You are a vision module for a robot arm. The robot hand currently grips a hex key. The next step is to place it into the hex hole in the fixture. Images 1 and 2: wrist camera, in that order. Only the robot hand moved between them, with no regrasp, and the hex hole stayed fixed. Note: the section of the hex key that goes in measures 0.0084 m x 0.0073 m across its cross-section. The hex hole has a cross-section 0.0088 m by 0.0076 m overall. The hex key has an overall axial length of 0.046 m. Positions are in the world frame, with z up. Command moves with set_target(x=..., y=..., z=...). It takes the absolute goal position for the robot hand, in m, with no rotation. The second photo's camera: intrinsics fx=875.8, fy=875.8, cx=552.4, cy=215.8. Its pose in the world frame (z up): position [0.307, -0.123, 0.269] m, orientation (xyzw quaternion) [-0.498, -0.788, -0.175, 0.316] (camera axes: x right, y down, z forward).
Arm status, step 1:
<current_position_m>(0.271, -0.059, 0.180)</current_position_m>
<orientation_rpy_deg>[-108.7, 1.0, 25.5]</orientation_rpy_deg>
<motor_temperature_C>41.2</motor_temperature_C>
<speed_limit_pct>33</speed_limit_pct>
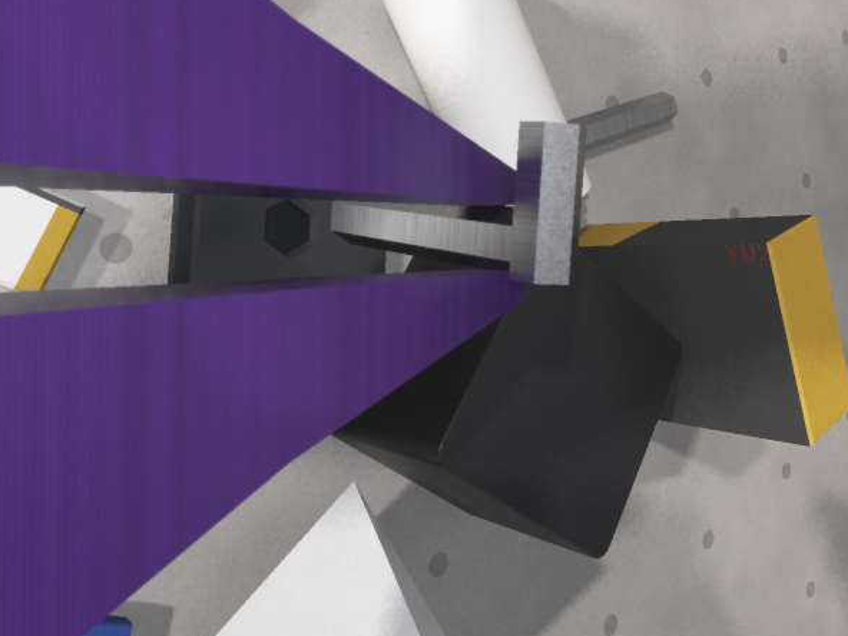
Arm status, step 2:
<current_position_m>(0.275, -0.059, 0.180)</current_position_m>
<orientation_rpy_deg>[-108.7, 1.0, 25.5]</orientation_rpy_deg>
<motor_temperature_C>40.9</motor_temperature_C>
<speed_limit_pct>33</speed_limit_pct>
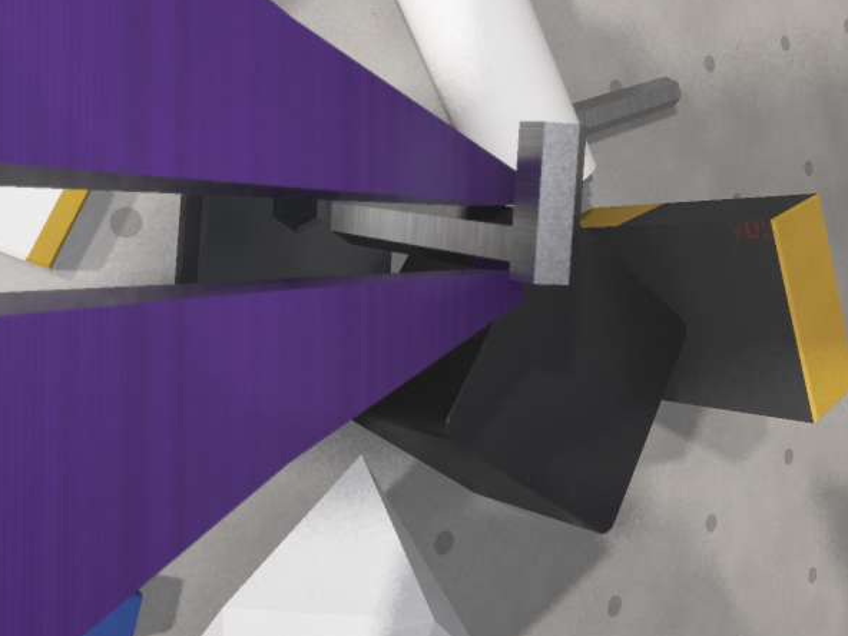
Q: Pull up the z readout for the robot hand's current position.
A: 0.180 m
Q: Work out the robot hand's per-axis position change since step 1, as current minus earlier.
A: (0.004, 0.000, 0.000)
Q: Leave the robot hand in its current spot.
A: set_target(x=0.275, y=-0.059, z=0.180)
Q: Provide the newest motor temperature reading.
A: 40.9 C
